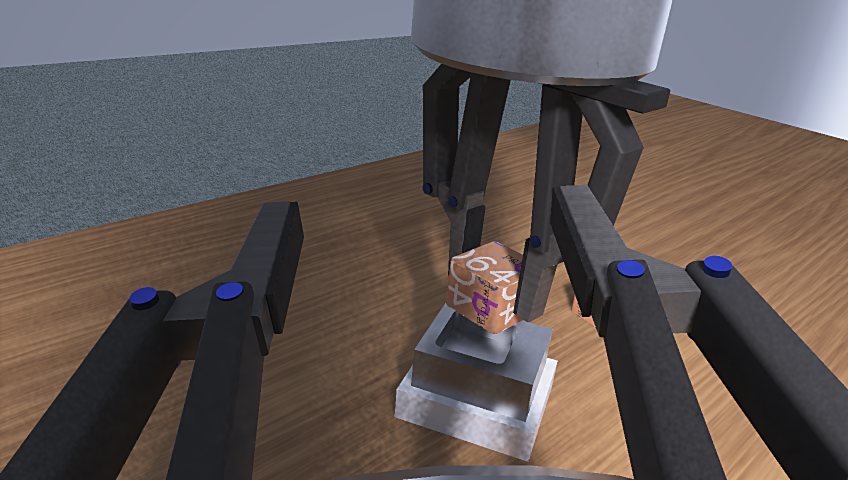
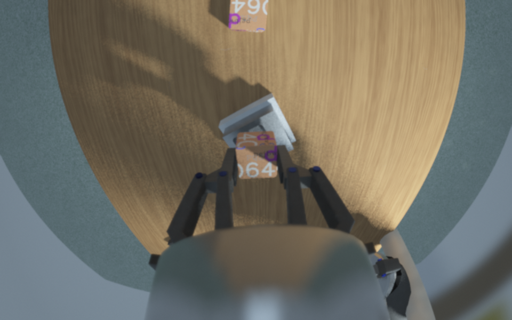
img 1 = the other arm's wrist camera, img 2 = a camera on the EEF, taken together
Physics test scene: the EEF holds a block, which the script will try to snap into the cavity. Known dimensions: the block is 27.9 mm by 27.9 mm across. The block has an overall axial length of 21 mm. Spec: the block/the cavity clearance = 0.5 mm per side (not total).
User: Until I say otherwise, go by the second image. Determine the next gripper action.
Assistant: Turn the block 26.1 degrees counterclockwise, as seen from its back end. Shift the block 1.2 mm left and 4.8 mm away from the camera. Then slide it straight in.

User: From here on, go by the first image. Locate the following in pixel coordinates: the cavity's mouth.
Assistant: (477, 335)

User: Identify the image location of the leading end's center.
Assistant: (491, 307)

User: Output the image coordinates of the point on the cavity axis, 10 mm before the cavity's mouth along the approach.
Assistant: (480, 315)

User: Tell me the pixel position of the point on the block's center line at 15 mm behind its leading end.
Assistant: (496, 276)

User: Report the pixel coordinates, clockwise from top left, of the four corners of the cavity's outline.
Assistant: (455, 309), (519, 327), (502, 365), (433, 344)

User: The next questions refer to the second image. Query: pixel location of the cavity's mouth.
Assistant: (254, 144)

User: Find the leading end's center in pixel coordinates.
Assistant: (256, 147)

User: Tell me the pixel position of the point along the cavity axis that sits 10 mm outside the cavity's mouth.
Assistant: (255, 150)

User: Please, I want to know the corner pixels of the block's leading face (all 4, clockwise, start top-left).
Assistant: (237, 132), (274, 130), (274, 160), (240, 162)

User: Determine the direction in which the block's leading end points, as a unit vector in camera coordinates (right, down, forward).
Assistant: [-0.02, -0.57, 0.82]

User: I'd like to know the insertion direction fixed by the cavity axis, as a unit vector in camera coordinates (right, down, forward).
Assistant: [-0.03, -0.56, 0.82]

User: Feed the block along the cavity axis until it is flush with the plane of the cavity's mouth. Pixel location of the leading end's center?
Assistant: (256, 139)

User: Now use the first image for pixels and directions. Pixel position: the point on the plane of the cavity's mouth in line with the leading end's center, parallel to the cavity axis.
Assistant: (487, 333)

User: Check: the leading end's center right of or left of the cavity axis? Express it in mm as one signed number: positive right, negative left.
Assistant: +3.9
